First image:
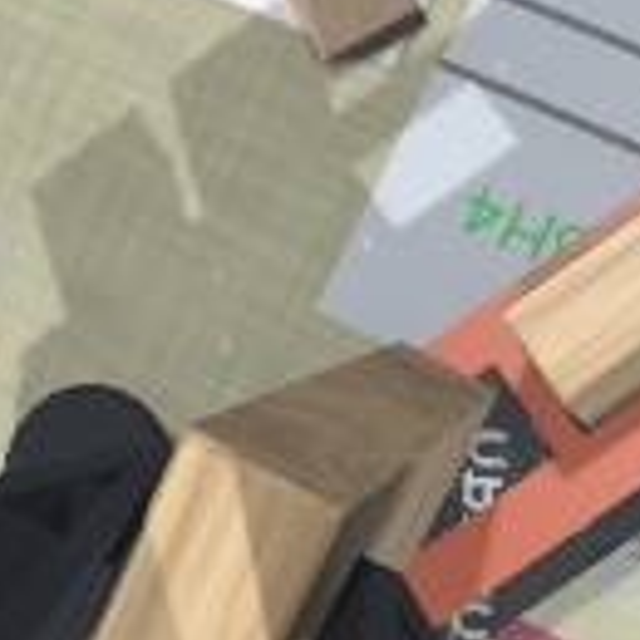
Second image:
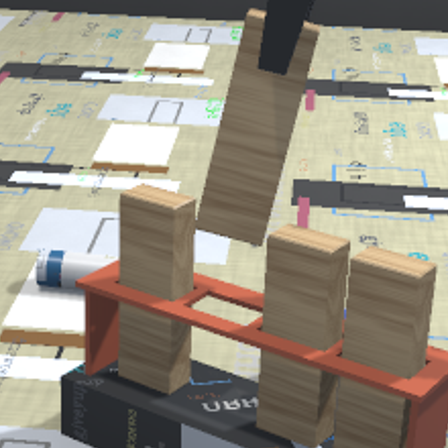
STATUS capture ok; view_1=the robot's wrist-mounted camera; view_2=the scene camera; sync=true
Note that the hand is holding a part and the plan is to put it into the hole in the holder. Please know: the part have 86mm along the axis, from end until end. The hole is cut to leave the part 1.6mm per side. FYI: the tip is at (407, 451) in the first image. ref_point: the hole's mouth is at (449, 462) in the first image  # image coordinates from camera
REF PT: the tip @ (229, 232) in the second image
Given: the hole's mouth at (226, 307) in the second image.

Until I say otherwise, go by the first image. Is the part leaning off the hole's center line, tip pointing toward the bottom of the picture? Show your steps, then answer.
Tip at (407, 451)
50 mm back along its center line: (311, 523)
If it were straight, that would be at (314, 428)
The difference has a component of 94.9 px toward the bottom of the picture
At about 9.24 px/mm, that's 94.9 / 9.24 = 10.3 mm
Its tail end leans asin(10.3 / 50) = 12° that way, so its tip points toward the top of the picture
So: No

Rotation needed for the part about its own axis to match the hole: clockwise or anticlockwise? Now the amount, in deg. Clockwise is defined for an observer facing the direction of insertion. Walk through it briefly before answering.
Across its tip, its midline runs from (364, 428) to (450, 474)
Matched to the hole, that would run from (378, 411) to (436, 491)
So it's rolled about 27° anticlockwise
So: Clockwise, 27°

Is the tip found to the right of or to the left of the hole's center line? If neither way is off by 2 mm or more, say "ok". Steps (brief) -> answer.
Tip at (407, 451), hole at (449, 462)
Gap along the axis ≈ 33.2 mm
Pushed straight in, it lands at (448, 461)
Its miss has a component of 1.0 px to the left
Scale that way ≈ 6.02 px/mm
Offset = 1.0 / 6.02 = 0.2 mm
So: ok
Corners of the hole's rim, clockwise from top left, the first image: (342, 469), (493, 361), (558, 454), (404, 562)
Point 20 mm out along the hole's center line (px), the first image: (426, 456)
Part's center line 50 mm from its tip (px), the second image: (260, 112)
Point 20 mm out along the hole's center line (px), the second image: (228, 262)
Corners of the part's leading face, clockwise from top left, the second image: (200, 219), (262, 235), (260, 246), (195, 229)
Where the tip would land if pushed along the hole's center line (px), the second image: (226, 307)

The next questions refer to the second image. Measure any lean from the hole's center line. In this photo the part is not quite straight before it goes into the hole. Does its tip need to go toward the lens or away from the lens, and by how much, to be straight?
Away from the lens, 4°
